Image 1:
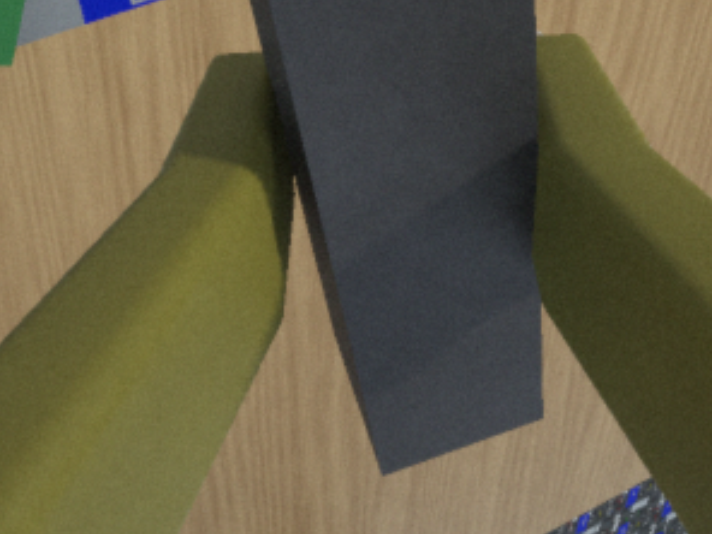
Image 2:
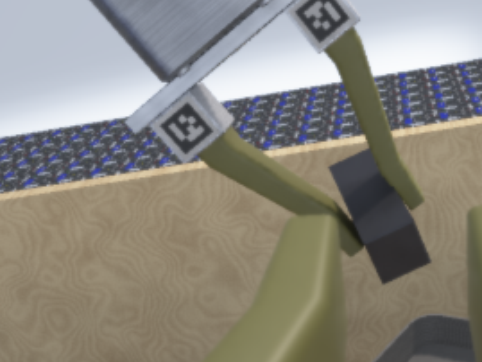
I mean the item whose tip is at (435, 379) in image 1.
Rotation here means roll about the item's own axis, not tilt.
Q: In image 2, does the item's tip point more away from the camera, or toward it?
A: toward
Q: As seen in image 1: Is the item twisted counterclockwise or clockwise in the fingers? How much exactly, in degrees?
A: counterclockwise, 16 degrees
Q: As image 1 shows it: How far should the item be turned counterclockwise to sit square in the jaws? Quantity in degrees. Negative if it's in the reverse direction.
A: -16
